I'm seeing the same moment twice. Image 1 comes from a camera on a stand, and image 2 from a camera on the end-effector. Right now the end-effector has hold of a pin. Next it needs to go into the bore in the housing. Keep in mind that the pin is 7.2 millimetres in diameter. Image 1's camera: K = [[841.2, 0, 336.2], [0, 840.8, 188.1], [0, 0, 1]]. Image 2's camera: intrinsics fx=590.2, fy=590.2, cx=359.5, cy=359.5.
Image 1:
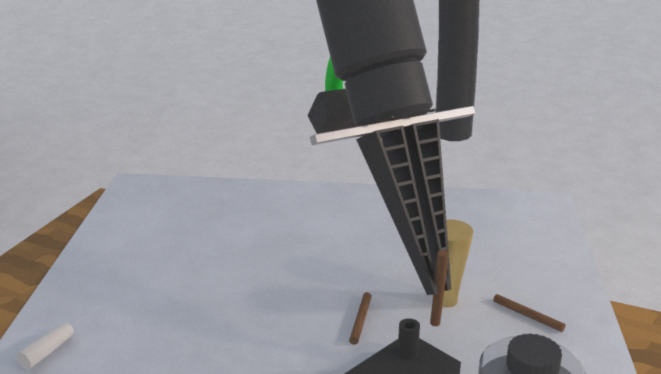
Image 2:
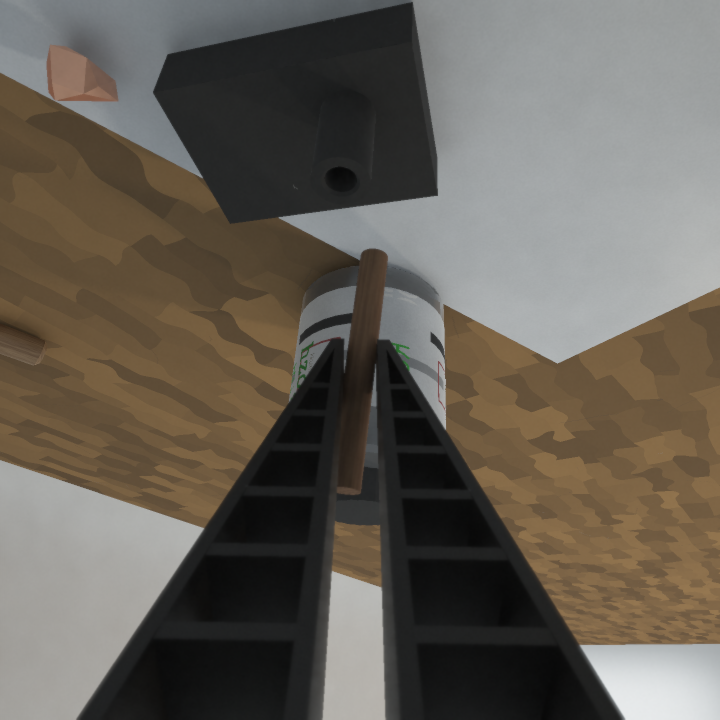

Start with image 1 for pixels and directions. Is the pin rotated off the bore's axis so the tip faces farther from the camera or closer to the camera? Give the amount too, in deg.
7 degrees farther

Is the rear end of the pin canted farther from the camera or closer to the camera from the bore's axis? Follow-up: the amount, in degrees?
7 degrees closer

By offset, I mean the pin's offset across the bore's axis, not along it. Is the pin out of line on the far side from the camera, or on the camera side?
On the camera side, 7 mm.

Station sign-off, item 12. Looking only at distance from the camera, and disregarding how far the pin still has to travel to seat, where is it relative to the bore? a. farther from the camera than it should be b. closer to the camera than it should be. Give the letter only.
b

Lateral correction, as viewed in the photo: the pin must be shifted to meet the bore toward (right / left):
Left

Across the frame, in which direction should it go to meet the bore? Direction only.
left
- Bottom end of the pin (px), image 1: (435, 322)
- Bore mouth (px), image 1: (409, 324)
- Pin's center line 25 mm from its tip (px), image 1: (438, 295)
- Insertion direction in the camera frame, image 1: [-0.01, 0.89, 0.46]
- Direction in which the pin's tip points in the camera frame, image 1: [-0.02, 0.82, 0.57]
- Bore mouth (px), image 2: (340, 181)
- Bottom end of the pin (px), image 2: (374, 256)
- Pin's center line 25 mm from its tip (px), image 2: (363, 341)
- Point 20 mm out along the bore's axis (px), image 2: (333, 242)
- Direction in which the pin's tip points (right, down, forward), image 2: [0.12, -0.90, 0.41]
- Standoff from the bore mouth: 9 mm
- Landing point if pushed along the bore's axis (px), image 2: (375, 231)
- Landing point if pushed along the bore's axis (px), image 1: (434, 333)

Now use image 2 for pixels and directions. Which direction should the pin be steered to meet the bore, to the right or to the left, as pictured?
It should be steered to the left.

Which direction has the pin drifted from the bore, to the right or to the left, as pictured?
It has drifted to the right.
